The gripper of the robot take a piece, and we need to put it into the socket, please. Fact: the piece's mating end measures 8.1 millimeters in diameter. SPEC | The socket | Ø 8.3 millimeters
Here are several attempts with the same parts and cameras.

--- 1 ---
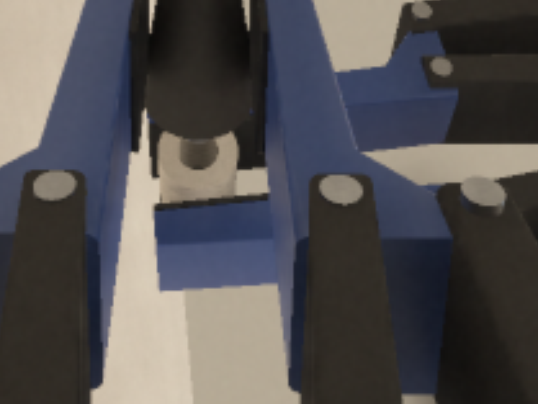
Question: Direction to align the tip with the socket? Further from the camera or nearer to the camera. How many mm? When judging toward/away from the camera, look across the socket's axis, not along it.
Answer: 0 mm

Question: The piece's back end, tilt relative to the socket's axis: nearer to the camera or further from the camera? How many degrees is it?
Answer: 0°

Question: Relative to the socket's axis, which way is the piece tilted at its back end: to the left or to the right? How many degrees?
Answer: 0°

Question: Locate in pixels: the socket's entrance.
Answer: (197, 150)

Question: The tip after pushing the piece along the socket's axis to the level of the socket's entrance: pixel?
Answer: (197, 150)

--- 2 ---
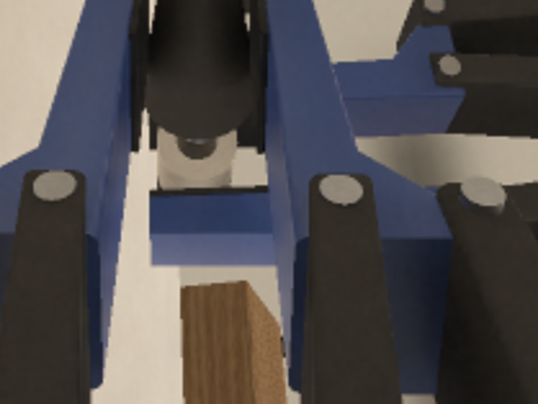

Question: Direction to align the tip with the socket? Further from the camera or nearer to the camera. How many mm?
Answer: 0 mm

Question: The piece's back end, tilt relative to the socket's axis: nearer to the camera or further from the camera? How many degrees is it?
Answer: further, 7°

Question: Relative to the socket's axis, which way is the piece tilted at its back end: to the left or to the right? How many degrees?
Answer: left, 2°

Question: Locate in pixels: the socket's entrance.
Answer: (197, 139)

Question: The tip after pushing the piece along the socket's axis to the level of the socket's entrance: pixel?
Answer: (197, 139)

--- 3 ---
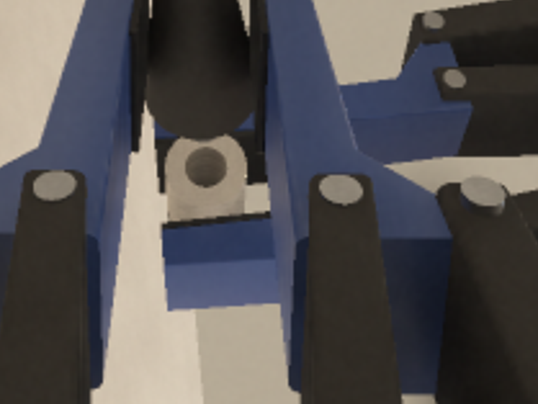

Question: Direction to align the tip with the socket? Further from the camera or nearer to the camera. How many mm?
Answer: nearer, 4 mm

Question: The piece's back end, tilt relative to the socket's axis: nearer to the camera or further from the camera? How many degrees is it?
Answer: 0°

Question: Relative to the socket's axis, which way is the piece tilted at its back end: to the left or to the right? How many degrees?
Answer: left, 2°

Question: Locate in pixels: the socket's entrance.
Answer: (206, 166)

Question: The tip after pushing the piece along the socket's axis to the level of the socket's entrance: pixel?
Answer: (204, 146)

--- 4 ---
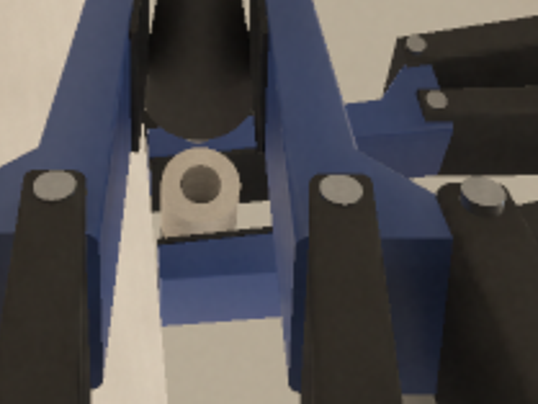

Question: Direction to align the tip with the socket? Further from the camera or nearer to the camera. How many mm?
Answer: nearer, 3 mm

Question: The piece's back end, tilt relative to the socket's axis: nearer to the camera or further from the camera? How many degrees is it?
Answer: nearer, 2°

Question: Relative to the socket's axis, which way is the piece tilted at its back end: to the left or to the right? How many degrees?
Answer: left, 1°

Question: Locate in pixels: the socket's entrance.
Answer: (200, 184)

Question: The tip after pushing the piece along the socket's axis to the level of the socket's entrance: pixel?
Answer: (195, 171)

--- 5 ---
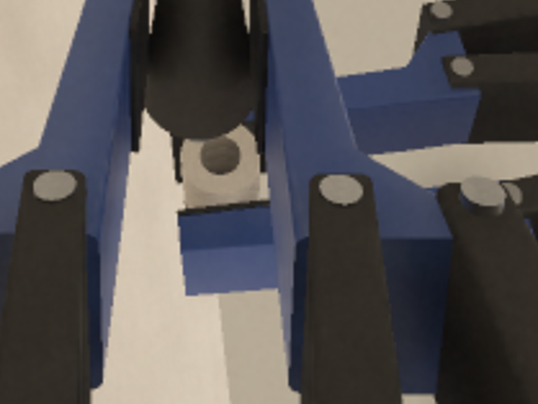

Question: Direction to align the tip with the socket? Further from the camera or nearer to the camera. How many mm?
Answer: 0 mm

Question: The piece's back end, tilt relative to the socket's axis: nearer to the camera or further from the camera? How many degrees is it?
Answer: 0°

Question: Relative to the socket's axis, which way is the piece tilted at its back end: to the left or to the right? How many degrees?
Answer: right, 2°

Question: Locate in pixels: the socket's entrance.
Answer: (220, 155)

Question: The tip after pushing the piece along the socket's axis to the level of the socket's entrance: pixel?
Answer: (200, 155)

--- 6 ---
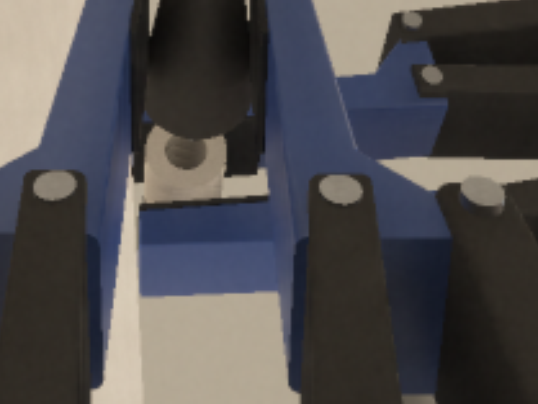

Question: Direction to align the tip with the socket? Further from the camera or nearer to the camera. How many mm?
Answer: nearer, 2 mm

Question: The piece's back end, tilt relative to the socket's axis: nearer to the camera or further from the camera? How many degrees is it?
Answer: nearer, 4°

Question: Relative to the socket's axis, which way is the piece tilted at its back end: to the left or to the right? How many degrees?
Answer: 0°

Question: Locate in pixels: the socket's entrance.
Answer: (186, 149)

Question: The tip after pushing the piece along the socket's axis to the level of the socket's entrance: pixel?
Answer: (191, 140)

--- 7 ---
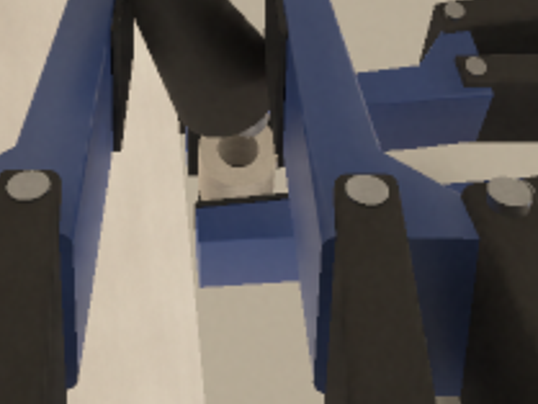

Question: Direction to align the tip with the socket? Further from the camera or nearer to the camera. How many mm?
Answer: further, 1 mm

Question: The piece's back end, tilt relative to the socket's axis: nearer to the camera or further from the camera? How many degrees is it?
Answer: nearer, 3°

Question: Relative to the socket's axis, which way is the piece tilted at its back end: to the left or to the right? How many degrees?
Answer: left, 21°

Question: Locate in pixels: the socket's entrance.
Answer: (238, 148)

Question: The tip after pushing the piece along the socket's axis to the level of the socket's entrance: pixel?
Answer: (248, 154)
